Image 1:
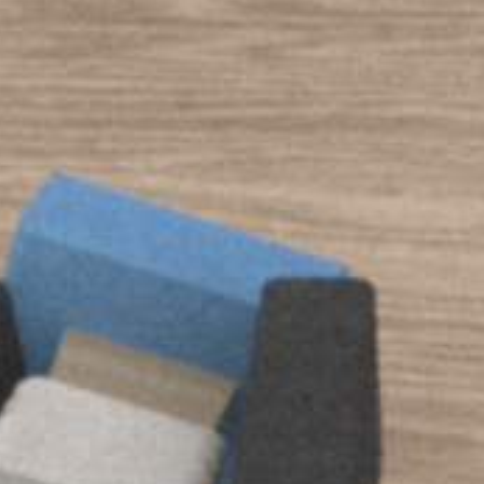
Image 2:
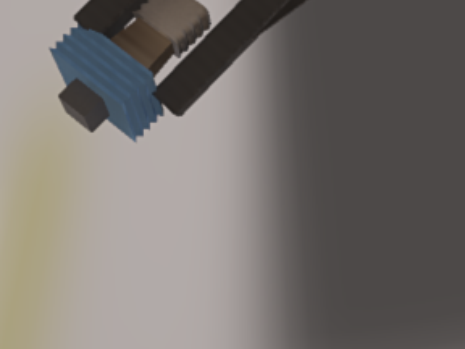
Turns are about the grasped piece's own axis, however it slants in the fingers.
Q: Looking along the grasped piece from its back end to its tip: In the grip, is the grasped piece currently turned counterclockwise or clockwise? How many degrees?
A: Clockwise, 19 deg
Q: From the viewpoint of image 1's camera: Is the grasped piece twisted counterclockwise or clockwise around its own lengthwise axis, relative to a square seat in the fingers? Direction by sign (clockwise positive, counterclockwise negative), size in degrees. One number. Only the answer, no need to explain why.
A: 19
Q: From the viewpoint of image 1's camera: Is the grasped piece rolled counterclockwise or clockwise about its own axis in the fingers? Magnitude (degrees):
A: Clockwise, 19 deg
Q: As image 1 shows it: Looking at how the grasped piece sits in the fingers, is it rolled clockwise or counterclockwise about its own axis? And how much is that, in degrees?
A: Clockwise, 19 deg
